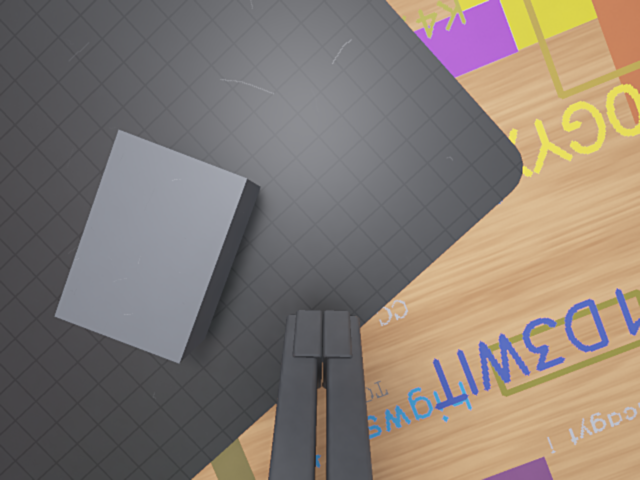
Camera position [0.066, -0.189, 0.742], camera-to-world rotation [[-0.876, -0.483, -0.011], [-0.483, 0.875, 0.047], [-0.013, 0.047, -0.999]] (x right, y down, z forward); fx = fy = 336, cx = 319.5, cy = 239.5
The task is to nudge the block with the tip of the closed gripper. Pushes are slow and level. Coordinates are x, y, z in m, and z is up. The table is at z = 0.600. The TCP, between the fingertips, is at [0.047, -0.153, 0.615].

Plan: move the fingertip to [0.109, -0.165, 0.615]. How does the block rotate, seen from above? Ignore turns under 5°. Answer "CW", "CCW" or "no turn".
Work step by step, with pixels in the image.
The push goes from [322, 328] to [195, 224].
In the image, it goes mostly left.
The center of mass is at [166, 246].
The push's line passes above the center of mass.
Pushing left, above the center of mass, turns it counterclockwise.
Answer: CCW

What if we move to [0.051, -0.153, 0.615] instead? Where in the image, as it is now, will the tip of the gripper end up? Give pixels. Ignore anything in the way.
[315, 324]
